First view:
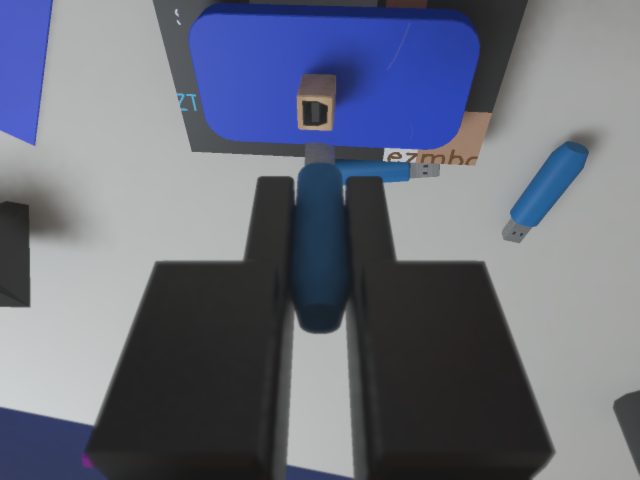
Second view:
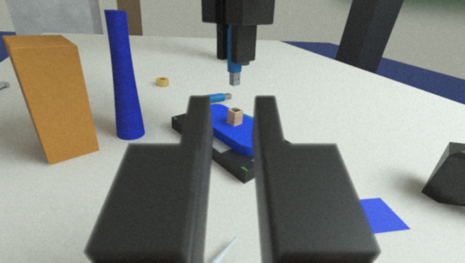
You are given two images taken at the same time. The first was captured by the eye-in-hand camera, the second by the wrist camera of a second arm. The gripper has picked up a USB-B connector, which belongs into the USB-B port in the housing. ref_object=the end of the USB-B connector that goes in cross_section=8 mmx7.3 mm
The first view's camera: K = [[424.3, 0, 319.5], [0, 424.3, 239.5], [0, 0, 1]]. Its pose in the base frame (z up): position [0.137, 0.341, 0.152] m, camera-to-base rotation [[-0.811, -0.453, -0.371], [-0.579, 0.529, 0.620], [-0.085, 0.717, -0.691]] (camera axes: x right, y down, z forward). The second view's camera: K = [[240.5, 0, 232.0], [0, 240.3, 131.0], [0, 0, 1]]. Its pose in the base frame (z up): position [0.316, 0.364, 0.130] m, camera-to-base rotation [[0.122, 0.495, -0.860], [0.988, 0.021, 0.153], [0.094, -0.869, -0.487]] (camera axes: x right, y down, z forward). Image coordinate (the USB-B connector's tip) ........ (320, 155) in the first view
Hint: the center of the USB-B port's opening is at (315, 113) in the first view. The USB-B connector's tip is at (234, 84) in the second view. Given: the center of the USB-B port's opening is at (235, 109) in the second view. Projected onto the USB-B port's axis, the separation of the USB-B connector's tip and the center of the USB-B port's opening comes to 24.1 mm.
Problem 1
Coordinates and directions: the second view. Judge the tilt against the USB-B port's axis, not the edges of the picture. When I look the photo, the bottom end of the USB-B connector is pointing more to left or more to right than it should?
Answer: right

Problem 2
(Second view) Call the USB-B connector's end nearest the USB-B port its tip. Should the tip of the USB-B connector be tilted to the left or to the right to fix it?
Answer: The tip should be tilted to the left.

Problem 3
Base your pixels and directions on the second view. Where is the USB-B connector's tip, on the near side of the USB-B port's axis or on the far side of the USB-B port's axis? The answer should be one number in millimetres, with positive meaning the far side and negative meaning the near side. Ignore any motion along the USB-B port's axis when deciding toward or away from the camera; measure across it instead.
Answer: 1.2

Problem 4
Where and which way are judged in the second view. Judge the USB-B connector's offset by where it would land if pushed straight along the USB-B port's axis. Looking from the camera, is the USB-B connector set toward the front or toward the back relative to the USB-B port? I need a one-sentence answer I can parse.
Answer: It is set toward the back.

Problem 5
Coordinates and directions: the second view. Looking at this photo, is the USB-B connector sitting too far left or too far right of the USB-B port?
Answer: It's sitting too far left.

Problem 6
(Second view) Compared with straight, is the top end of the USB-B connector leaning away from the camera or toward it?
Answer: Away
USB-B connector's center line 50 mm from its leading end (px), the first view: (320, 315)
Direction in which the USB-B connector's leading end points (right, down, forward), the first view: [0.00, -0.70, 0.71]
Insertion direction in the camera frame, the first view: [0.08, -0.72, 0.69]
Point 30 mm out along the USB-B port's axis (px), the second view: (238, 79)
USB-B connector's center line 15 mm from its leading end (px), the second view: (234, 68)
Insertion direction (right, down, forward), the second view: [-0.09, 0.87, 0.49]
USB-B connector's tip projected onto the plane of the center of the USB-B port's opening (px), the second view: (231, 108)
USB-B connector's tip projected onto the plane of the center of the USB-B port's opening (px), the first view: (326, 108)
